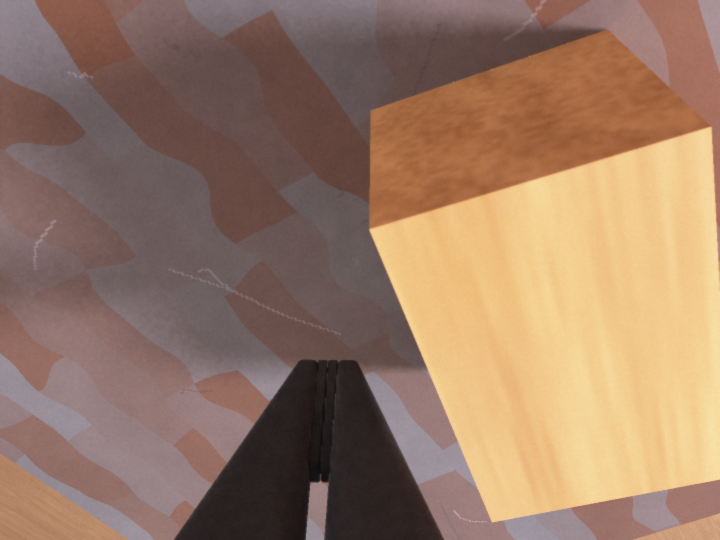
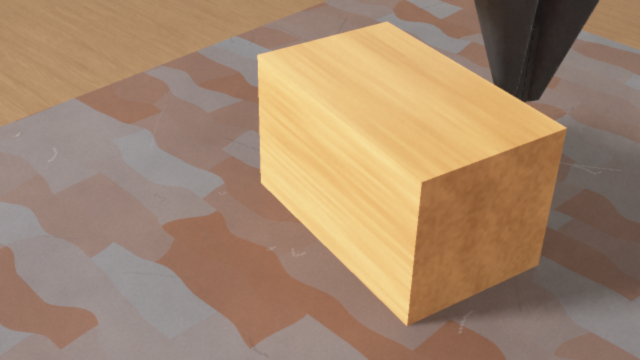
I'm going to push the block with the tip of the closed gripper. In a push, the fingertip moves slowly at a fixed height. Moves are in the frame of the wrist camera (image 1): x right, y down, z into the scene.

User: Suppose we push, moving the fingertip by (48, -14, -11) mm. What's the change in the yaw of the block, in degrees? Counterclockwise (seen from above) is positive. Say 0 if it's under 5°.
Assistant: 0

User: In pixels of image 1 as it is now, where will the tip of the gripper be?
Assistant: (540, 315)

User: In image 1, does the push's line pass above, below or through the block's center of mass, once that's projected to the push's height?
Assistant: Through it
